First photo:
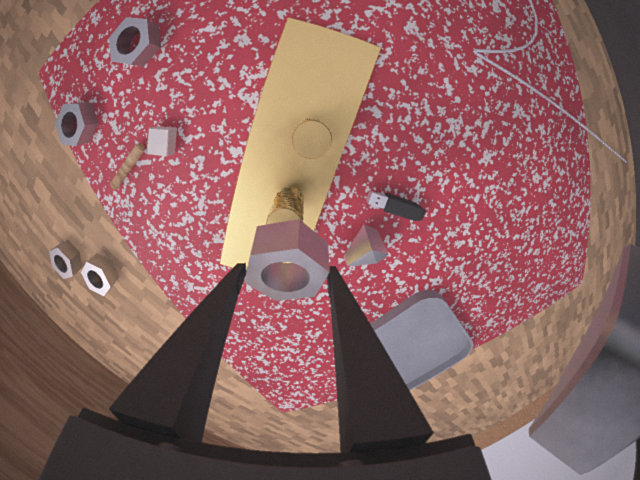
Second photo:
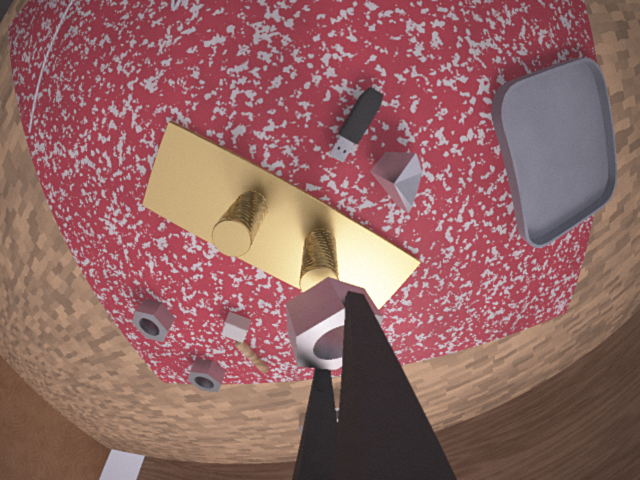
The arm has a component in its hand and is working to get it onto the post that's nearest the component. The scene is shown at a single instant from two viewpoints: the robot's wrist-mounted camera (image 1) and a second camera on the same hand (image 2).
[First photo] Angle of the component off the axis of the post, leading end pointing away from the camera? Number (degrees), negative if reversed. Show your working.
Leading end at x=287, y=248
10 mm back along its center line: x=286, y=265
If it were straight, that would be at x=286, y=259
The difference has a component of 6.4 px farther from the camera
At about 2.02 px/mm, that's 6.4 / 2.02 = 3.2 mm
Its rear end leans asin(3.2 / 10) = 19° that way, so its leading end points closer to the camera
=> -19
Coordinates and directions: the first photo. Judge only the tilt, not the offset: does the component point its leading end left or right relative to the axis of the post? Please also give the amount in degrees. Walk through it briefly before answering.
Leading end at x=287, y=248
10 mm back along its center line: x=286, y=265
If it were straight, that would be at x=286, y=259
The difference has a component of 1.3 px right
At about 2.35 px/mm, that's 1.3 / 2.35 = 0.6 mm
Its rear end leans asin(0.6 / 10) = 3° that way, so its leading end points left
=> 3° left
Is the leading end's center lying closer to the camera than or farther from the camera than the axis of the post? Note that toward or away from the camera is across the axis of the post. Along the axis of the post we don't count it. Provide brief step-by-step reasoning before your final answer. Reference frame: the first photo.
The first photo: leading end at x=287, y=248, post at x=284, y=225
The second photo: leading end at x=325, y=311, post at x=319, y=284
Let g be the gap along the axis, d the offset away from the first photo's camera, and s the offset to the right in the first photo
s ≈ 3.7 mm
In the first photo it looks 9.9 mm out along the axis: 0.4 g + 0.92 d - 0.03 s = 9.9
In the second photo it looks 10.8 mm out along the axis: 0.59 g + 0.32 d - 0.74 s = 10.8
Solving: g = 22.3 mm, d = 1.2 mm
=> farther
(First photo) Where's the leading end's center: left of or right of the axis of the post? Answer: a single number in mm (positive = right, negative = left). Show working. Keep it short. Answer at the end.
Leading end at x=287, y=248, post at x=284, y=225
Gap along the axis ≈ 22.2 mm
Pushed straight on, it lands at x=290, y=228
Its miss has a component of 7.0 px right
Scale that way ≈ 1.91 px/mm
Offset = 7.0 / 1.91 = 3.7 mm
=> 3.7
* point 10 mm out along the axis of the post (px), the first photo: x=282, y=233
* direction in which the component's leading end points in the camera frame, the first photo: [0.01, -0.71, 0.70]
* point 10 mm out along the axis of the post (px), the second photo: x=319, y=297
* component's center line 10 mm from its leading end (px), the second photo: x=333, y=329
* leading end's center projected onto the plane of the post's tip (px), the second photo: x=325, y=279
